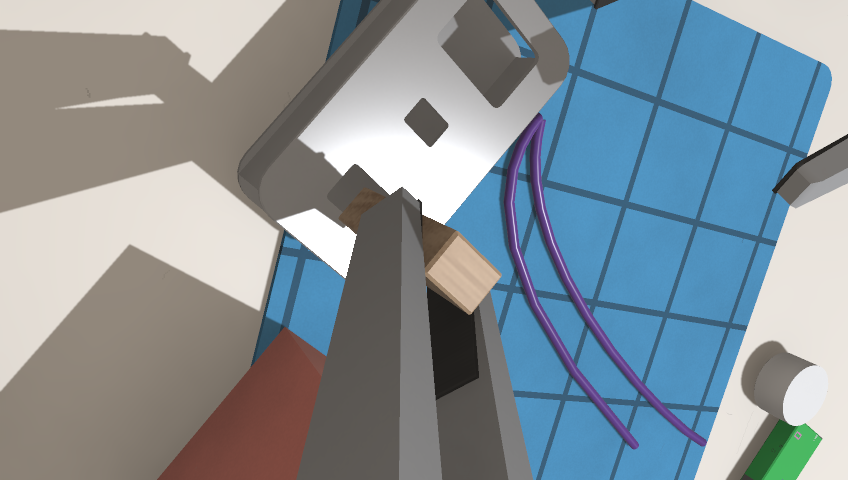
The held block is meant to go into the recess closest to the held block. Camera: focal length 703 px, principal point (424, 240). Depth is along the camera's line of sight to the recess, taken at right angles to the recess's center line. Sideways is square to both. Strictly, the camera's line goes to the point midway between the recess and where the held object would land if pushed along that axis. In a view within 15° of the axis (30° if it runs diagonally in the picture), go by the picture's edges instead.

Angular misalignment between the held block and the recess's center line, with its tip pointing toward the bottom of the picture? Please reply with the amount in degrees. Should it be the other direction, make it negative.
+1
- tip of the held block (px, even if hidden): (370, 220)
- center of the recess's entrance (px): (361, 198)
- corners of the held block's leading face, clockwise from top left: (364, 189), (399, 222), (377, 249), (340, 217)
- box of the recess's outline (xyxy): [324, 161, 396, 234]
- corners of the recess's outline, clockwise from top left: (355, 161), (396, 201), (367, 234), (324, 196)

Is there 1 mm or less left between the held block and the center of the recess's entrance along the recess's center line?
no
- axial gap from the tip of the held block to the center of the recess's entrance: 11 mm
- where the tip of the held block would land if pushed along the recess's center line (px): (356, 211)
